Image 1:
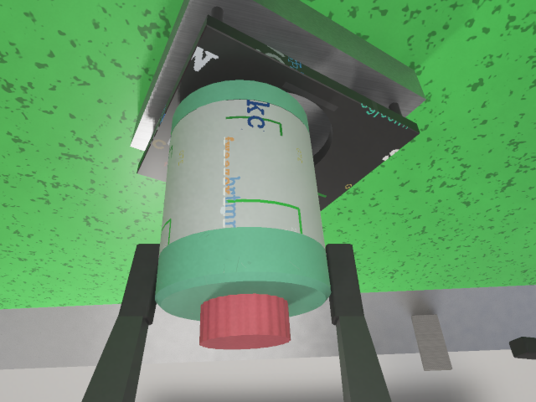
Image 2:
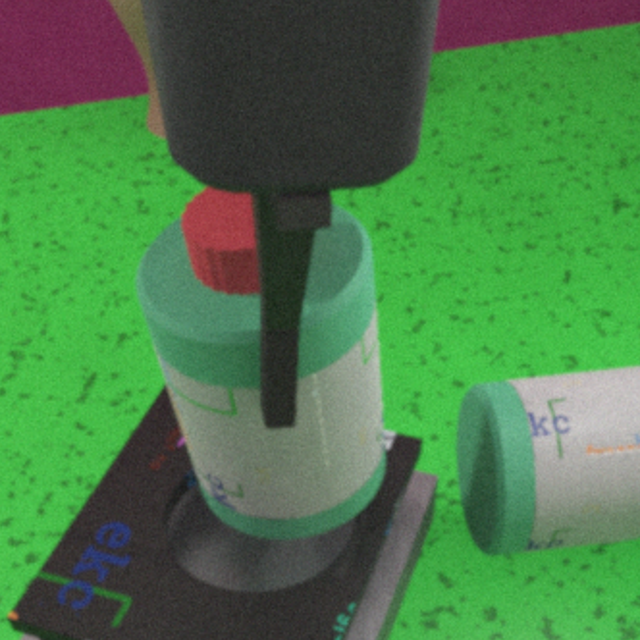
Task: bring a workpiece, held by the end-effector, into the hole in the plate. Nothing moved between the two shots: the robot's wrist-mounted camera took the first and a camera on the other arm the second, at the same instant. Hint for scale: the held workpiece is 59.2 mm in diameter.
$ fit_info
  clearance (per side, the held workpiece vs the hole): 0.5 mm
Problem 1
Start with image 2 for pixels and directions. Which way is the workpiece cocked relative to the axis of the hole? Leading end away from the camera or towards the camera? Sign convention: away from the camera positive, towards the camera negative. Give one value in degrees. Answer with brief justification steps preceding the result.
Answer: Leading end at [292, 469]
50 mm back along its center line: [268, 345]
If it were straight, that would be at [284, 339]
The difference has a component of 4.1 px towards the camera
At about 2.34 px/mm, that's 4.1 / 2.34 = 1.8 mm
Its rear end leans asin(1.8 / 50) = 2° that way, so its leading end points away from the camera
=> 2

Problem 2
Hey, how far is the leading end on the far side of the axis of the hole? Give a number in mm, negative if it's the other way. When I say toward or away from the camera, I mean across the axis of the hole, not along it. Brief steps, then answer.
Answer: Image 2: leading end at [292, 469], hole at [258, 514]
Image 1: leading end at [240, 128], hole at [269, 141]
Let g be the gap along the axis, d the offset away from image 2's camera, and s the offset to the right in image 2
s ≈ 12.1 mm
In image 2 it looks 13.1 mm out along the axis: 0.67 g + 0.74 d - 0.02 s = 13.1
In image 1 it looks -12.5 mm across the axis (right is positive): -0.99 d + 0.12 s = -12.5
Solving: g = 4.3 mm, d = 14.1 mm
=> 14.1

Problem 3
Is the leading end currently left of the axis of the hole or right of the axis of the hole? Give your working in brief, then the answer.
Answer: Leading end at [292, 469], hole at [258, 514]
Gap along the axis ≈ 4.3 mm
Pushed straight in, it lands at [293, 478]
Its miss has a component of 37.9 px right
Scale that way ≈ 3.14 px/mm
Offset = 37.9 / 3.14 = 12.1 mm
=> right

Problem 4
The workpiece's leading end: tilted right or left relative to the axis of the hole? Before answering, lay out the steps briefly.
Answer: Leading end at [292, 469]
50 mm back along its center line: [268, 345]
If it were straight, that would be at [284, 339]
The difference has a component of 15.7 px left
At about 3.67 px/mm, that's 15.7 / 3.67 = 4.3 mm
Its rear end leans asin(4.3 / 50) = 5° that way, so its leading end points right
=> right
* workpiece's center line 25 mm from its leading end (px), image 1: [241, 175]
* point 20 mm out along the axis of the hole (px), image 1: [270, 174]
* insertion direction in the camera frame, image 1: [-0.03, -0.82, 0.56]
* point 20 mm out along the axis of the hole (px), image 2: [253, 469]
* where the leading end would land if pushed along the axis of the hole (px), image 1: [241, 121]
